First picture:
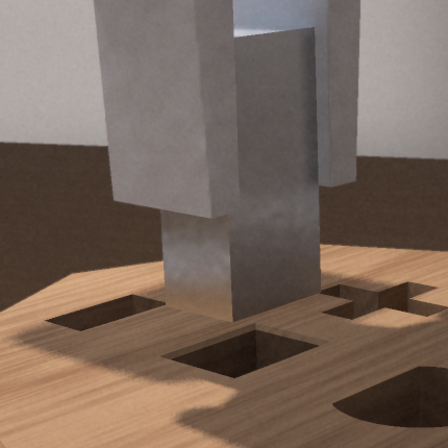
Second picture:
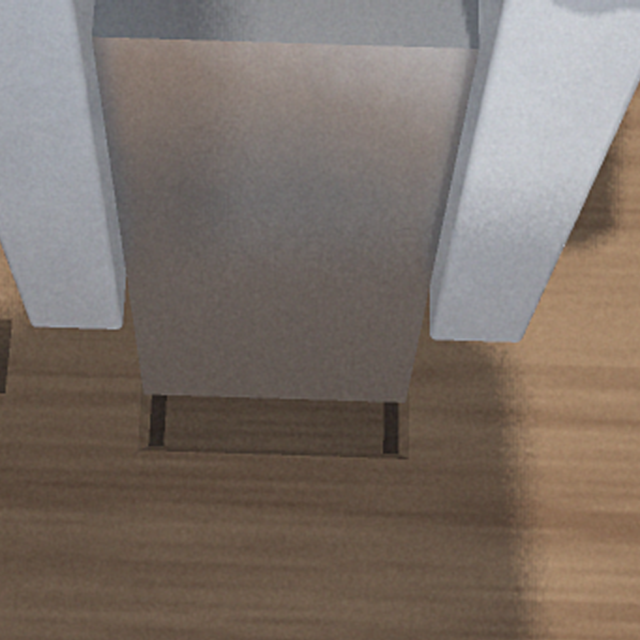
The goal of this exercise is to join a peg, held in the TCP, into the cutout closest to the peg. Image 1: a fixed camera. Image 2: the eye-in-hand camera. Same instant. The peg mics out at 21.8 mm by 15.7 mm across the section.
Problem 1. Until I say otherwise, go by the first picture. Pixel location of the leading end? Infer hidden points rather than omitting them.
[244, 299]
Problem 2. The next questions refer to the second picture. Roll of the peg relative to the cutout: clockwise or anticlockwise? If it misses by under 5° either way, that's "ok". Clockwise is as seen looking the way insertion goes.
ok
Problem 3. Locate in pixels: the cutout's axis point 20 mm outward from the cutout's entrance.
[280, 243]
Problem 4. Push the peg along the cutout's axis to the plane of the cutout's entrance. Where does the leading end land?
[275, 364]
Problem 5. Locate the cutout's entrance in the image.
[276, 364]
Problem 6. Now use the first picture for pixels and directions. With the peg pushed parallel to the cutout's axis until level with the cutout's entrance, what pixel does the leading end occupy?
[245, 348]
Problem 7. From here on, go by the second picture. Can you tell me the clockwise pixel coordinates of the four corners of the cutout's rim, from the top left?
[158, 282], [399, 290], [399, 450], [147, 441]
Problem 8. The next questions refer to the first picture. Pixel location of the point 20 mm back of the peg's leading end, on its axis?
[239, 183]
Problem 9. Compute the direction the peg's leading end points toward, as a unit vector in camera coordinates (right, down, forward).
[0.04, 0.97, 0.25]
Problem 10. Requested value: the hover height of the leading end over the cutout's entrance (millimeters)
8.9
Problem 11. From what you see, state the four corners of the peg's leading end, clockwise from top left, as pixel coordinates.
[165, 306], [254, 278], [321, 292], [232, 322]
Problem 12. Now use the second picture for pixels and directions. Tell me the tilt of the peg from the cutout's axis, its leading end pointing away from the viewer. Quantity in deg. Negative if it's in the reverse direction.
0
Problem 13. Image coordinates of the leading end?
[277, 315]
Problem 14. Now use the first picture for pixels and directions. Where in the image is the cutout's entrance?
[245, 349]
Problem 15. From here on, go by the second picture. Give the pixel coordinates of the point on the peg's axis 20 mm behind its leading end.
[281, 179]
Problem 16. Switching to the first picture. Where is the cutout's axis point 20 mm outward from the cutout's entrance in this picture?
[241, 235]
